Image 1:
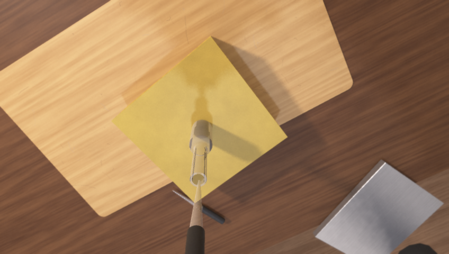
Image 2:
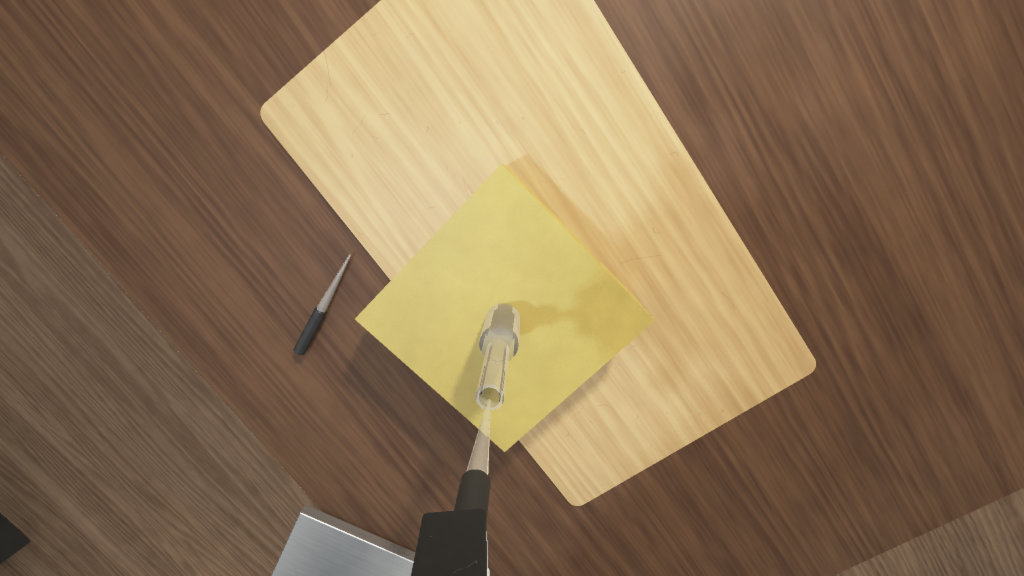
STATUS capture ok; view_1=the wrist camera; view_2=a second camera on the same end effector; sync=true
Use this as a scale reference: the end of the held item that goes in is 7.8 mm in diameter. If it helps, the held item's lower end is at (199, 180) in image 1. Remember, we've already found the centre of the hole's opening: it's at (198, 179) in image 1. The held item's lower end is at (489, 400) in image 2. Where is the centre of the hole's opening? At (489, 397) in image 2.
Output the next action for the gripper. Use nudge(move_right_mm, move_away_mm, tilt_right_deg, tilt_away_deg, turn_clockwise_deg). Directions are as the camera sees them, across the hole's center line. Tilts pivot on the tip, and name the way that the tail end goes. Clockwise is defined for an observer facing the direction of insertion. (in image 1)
nudge(-0.8, -0.2, 0, 0, 0)
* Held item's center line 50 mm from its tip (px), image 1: (196, 228)
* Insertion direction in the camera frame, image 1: [-0.05, -0.34, 0.94]
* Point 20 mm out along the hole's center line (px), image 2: (485, 422)
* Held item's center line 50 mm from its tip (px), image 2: (476, 475)
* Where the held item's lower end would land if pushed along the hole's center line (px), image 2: (489, 399)
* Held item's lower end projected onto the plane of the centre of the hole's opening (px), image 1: (199, 179)

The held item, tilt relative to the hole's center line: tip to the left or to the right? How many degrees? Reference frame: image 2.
0°
